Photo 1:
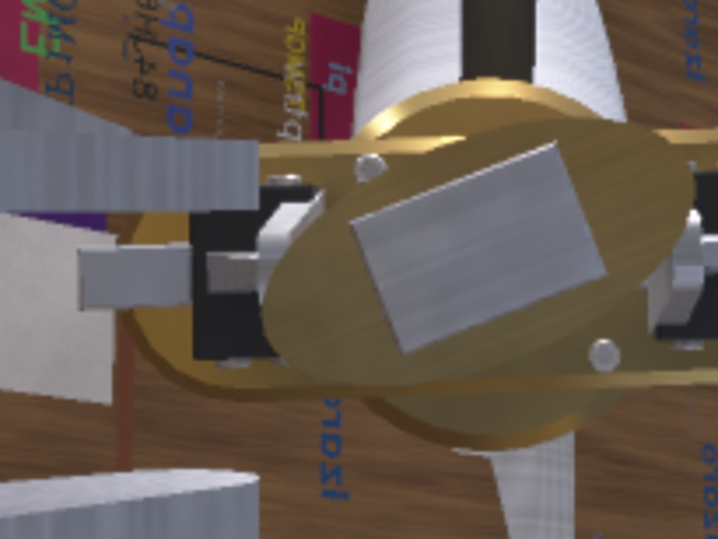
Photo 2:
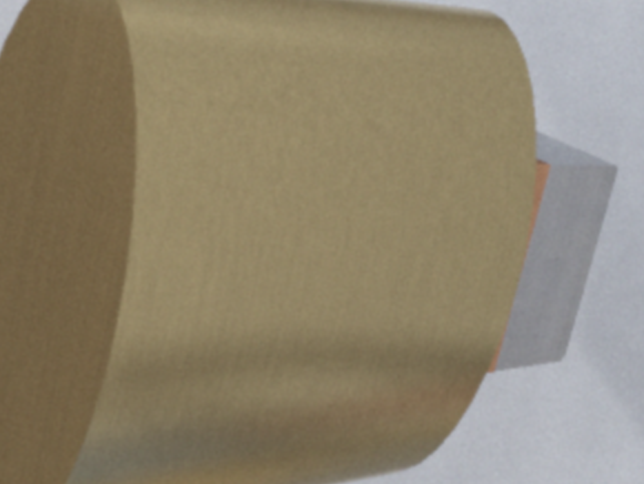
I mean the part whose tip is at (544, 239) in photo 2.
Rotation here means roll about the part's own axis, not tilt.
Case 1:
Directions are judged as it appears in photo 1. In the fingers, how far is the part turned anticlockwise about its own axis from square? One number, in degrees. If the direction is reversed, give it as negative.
19
